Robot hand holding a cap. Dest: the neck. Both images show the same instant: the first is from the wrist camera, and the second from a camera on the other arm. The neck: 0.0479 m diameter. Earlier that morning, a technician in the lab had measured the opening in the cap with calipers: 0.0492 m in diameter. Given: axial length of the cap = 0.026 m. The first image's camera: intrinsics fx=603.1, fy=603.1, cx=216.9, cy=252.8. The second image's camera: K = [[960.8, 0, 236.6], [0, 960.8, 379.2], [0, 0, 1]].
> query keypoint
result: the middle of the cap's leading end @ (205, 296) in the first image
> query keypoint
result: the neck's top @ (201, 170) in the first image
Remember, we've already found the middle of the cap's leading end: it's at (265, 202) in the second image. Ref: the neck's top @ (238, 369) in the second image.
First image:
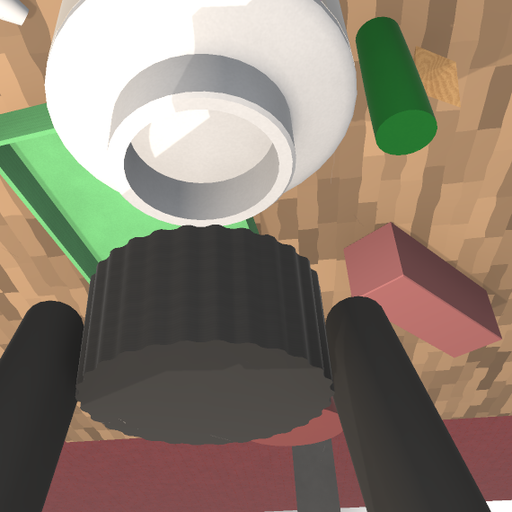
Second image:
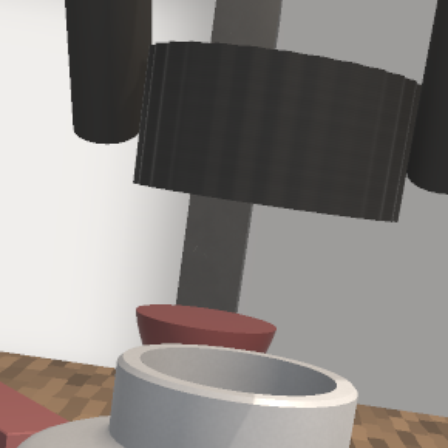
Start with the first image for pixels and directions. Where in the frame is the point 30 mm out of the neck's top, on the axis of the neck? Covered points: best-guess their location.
(201, 266)

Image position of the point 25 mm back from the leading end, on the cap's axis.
(205, 398)

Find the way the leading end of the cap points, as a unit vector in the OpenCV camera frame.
[-0.01, -0.80, 0.60]

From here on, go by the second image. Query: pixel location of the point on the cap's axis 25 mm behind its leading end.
(284, 72)

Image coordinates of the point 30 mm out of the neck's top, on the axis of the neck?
(261, 217)

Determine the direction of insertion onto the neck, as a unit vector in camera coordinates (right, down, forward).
[-0.14, 0.97, 0.21]

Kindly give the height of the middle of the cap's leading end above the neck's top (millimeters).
33 mm

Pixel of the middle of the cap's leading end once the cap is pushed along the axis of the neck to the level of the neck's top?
(241, 362)

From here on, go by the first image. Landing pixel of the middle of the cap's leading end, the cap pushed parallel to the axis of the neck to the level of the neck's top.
(204, 191)

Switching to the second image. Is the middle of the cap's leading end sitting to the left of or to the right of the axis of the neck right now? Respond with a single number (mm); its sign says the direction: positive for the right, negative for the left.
0

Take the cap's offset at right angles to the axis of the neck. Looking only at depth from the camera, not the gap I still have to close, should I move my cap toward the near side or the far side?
Toward the near side.

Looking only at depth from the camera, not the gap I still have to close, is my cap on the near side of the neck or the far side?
It's on the far side.

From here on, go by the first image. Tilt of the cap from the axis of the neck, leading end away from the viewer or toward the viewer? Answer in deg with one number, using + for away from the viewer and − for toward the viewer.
0

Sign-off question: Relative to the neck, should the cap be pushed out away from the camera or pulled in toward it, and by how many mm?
In toward the camera, 8 mm

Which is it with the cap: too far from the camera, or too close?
Too far from the camera, 8 mm.
